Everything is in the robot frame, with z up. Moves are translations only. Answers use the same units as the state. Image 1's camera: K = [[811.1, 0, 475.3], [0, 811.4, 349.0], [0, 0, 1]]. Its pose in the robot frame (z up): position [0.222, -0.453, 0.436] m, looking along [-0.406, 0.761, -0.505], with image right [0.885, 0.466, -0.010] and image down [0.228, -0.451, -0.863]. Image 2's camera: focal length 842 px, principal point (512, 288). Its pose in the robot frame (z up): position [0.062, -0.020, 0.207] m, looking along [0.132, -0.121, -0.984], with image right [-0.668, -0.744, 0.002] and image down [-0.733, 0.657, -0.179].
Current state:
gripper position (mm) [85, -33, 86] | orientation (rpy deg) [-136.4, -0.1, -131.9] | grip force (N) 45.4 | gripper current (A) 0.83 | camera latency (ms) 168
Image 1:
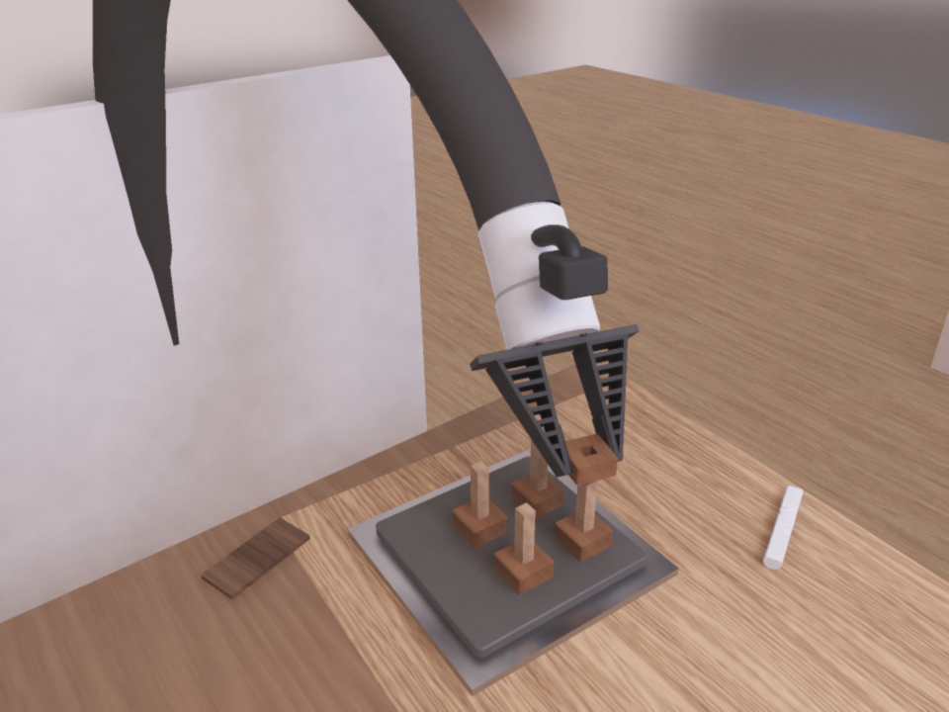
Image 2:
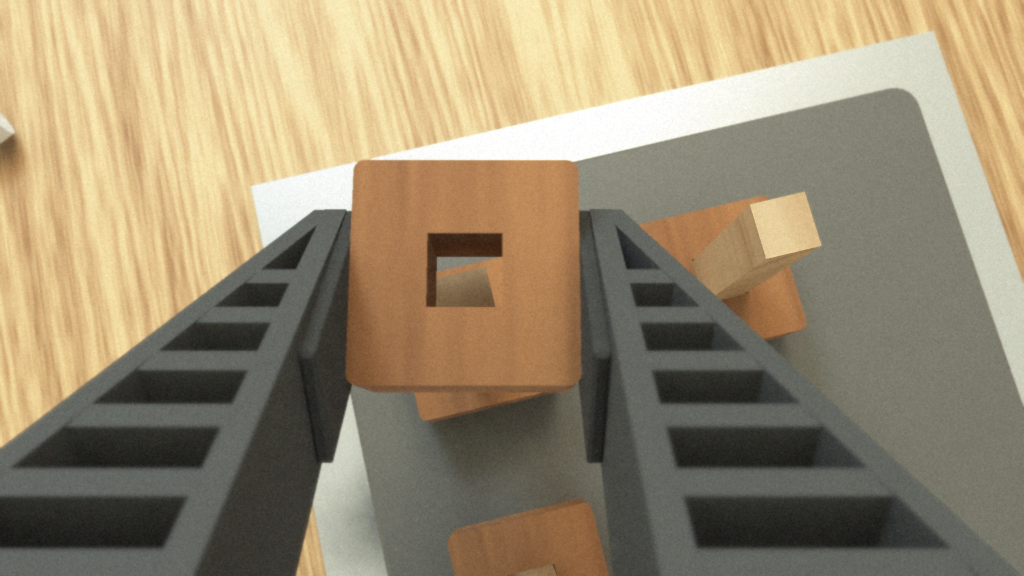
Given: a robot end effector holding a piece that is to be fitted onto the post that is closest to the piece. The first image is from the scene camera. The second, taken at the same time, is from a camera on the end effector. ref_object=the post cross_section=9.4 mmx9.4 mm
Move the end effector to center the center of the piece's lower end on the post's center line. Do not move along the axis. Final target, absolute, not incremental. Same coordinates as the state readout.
[86, -32, 86]
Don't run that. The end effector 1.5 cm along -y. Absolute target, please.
[85, -48, 86]
